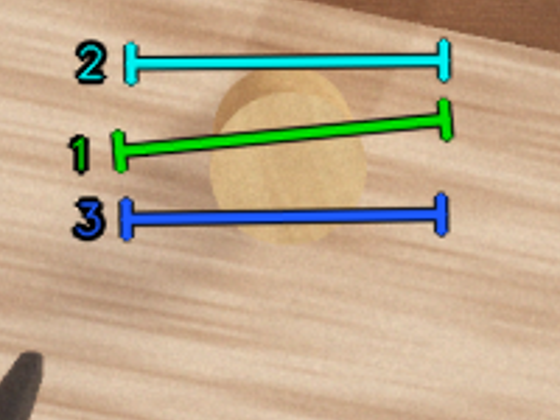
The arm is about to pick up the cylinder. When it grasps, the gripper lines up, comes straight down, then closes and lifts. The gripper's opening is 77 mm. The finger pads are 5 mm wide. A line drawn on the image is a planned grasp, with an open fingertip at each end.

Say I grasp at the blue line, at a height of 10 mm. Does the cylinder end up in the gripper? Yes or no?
No
